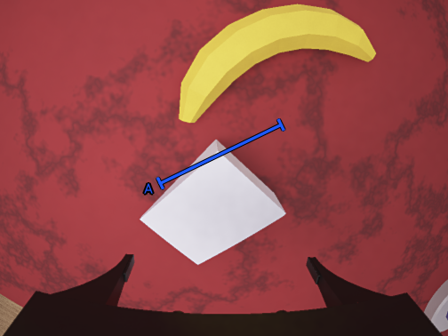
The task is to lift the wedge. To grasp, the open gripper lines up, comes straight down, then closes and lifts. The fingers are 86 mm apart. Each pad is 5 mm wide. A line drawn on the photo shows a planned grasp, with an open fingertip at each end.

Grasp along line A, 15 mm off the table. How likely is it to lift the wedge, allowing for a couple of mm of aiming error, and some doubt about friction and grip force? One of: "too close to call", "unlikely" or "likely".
unlikely
